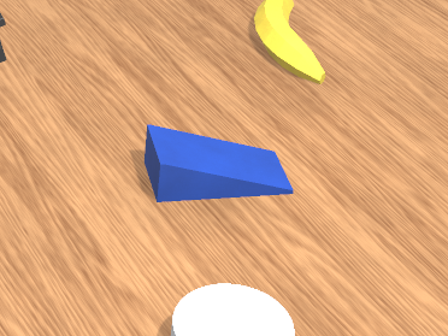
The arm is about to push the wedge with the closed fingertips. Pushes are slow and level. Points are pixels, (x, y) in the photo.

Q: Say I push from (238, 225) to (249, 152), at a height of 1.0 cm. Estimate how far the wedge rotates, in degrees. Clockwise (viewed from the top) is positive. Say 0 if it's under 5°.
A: -43
